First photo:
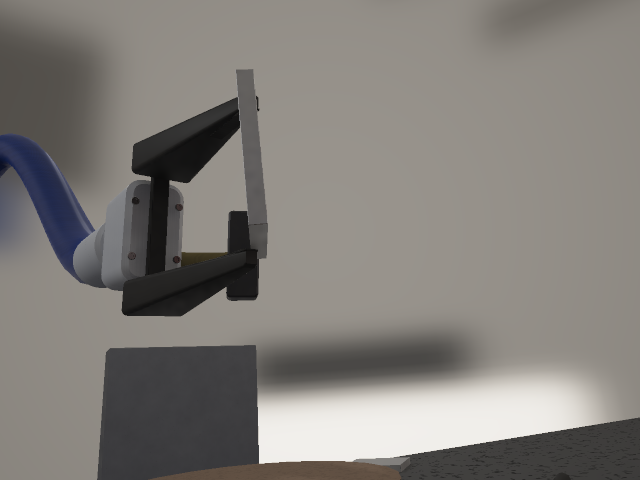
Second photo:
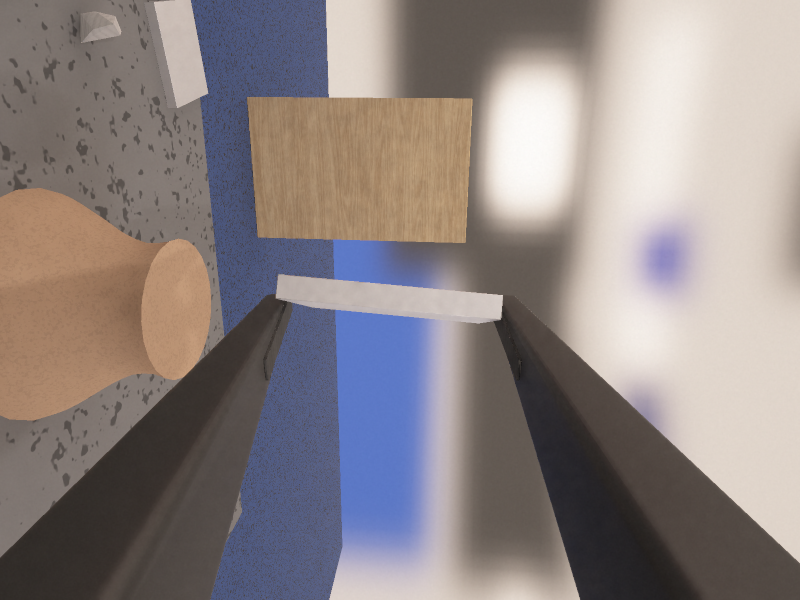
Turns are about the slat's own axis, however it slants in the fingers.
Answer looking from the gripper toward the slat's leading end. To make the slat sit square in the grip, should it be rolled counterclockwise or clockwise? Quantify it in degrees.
Counterclockwise, 5 degrees
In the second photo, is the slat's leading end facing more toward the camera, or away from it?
Away
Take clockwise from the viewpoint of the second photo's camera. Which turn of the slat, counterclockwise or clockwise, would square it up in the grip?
Counterclockwise
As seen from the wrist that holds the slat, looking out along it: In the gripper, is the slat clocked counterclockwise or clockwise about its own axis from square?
Clockwise
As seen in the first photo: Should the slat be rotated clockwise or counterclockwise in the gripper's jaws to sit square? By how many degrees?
Clockwise, 5 degrees
